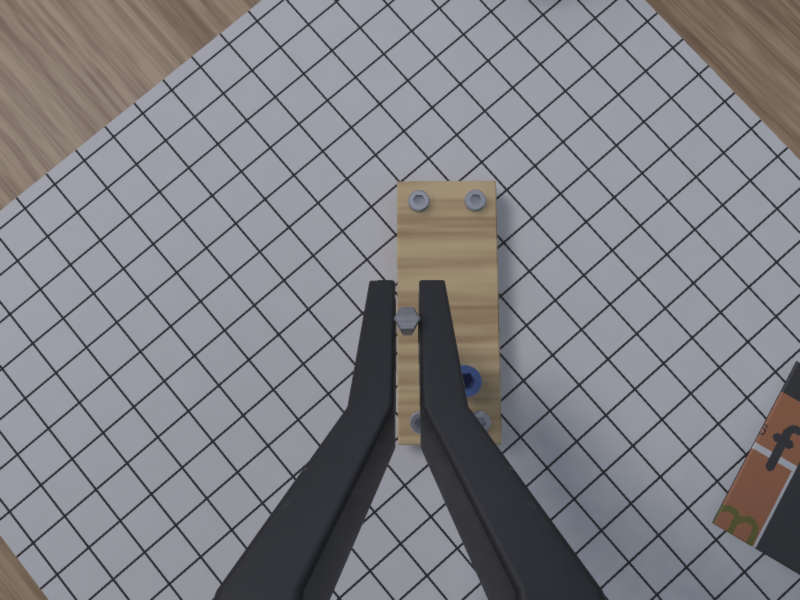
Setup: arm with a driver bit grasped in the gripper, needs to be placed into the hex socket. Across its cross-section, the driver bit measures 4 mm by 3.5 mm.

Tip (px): [407, 327]
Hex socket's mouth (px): [466, 381]
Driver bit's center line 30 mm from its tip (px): [407, 321]
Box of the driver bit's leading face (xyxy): [399, 320, 415, 335]
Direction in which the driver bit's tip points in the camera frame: [0.01, 0.09, 1.00]
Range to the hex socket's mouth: 12.0 cm
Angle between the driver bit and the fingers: 54°
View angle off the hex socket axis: 8°
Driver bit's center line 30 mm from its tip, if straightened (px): [407, 321]
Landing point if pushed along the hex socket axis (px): [407, 328]
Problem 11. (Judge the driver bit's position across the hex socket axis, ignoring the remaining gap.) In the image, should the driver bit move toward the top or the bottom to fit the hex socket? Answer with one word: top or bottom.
bottom
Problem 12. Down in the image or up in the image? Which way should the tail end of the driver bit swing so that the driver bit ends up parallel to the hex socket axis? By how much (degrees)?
0°
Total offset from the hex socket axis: 18.4 mm
